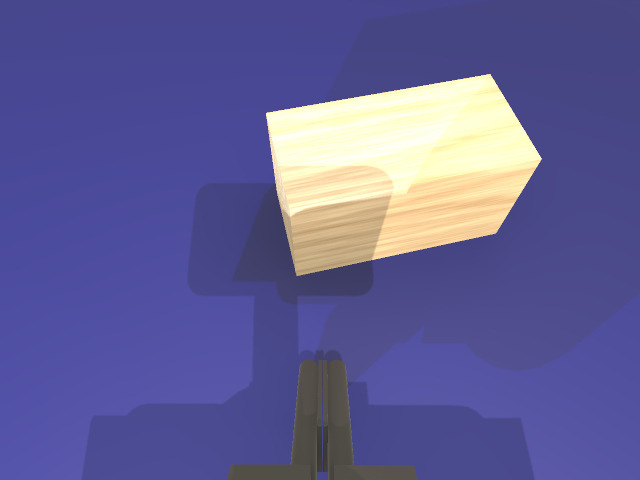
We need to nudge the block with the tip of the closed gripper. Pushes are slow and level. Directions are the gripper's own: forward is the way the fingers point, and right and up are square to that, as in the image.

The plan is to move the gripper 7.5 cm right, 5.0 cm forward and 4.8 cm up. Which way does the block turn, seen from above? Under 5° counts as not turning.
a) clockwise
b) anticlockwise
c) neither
b
